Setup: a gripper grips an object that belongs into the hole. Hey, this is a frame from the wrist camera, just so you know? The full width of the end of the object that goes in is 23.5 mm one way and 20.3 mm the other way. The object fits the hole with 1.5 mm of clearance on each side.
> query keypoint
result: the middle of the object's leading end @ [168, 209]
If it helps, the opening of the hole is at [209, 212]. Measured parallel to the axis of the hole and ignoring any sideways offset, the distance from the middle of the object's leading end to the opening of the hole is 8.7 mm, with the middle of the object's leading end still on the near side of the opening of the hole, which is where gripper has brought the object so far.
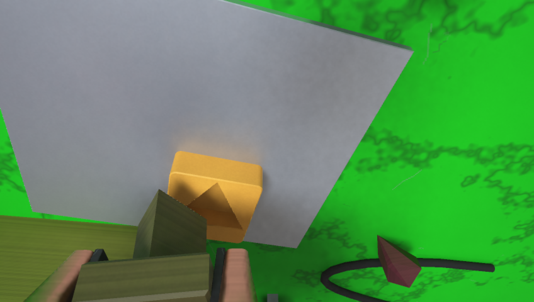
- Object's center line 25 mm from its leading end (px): [160, 284]
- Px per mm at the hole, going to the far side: 1.6
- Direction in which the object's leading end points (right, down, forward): [-0.09, -0.76, 0.65]
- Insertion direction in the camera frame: [-0.01, -0.67, 0.74]
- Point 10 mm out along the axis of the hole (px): [206, 234]
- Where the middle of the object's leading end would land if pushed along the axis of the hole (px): [173, 189]
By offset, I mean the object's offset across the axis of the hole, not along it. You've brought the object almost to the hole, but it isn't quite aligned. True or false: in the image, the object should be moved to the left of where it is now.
False
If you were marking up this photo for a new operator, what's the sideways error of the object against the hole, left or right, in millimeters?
Left, 14 mm
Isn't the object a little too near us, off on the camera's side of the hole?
Yes
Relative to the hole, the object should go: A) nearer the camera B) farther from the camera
B
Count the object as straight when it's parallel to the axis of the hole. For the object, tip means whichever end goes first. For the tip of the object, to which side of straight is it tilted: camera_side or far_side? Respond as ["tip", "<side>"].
["tip", "camera_side"]
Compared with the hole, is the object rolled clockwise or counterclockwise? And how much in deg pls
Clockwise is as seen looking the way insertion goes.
Counterclockwise, 15°
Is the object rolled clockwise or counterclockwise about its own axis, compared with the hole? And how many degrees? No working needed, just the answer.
Counterclockwise, 15°
